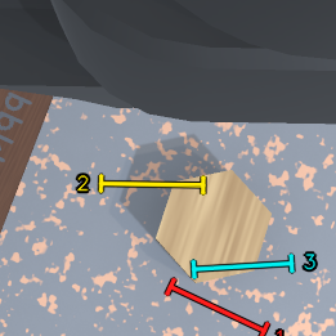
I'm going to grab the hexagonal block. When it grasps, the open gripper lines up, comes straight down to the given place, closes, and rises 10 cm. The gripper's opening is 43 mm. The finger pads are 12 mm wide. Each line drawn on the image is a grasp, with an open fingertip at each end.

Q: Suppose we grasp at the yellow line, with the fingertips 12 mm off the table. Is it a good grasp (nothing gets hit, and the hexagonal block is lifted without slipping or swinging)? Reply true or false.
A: false
